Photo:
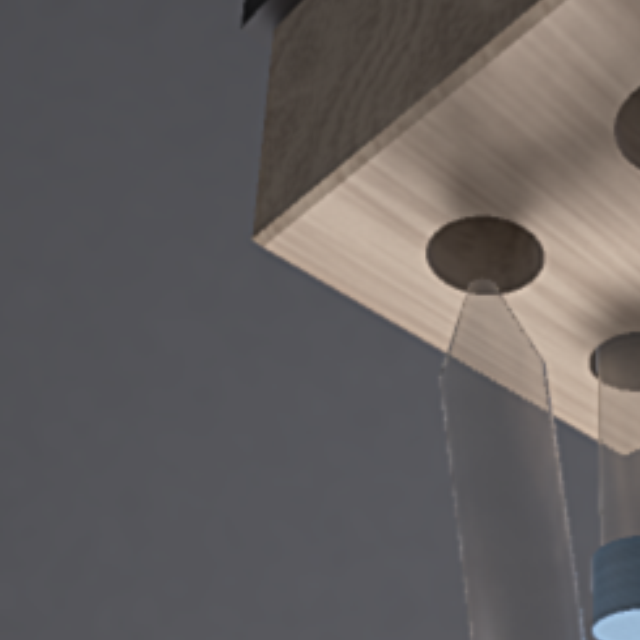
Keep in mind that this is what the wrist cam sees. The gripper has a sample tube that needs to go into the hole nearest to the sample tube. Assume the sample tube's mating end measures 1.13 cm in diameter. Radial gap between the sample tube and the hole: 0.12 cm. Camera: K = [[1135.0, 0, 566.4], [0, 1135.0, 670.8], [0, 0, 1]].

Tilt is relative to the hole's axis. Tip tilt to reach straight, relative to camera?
7° away from the camera.
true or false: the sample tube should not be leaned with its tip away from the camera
false
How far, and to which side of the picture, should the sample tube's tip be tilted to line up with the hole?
8° to the right
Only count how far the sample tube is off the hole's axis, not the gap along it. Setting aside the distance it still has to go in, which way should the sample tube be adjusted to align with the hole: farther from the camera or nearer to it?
Farther
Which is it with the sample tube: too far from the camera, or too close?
Too close to the camera, 6.2 mm.
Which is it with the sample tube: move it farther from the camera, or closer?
Move it farther from the camera, 6.2 mm.
